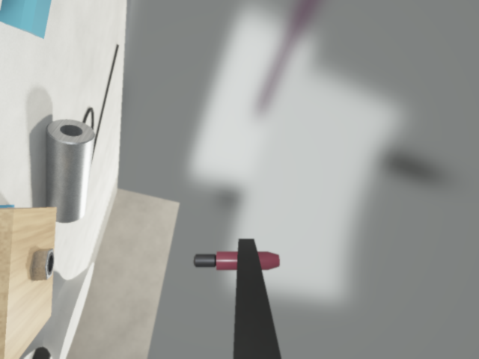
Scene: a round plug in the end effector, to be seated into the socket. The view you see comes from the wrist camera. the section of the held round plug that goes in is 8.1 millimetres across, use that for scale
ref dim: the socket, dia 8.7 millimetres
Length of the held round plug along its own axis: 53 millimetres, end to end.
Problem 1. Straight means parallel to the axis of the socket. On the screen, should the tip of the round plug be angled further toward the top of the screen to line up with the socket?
No
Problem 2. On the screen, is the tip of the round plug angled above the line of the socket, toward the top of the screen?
Yes
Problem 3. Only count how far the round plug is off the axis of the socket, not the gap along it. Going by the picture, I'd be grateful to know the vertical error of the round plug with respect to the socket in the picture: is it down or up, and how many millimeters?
Down, 4 mm
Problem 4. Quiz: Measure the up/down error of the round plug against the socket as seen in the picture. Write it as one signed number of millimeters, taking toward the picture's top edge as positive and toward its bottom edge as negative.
-4 mm
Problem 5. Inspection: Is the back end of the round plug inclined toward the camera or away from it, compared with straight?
The back end is inclined 20° toward the camera.
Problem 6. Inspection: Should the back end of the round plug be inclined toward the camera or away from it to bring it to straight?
The back end should be inclined 20° away from the camera.
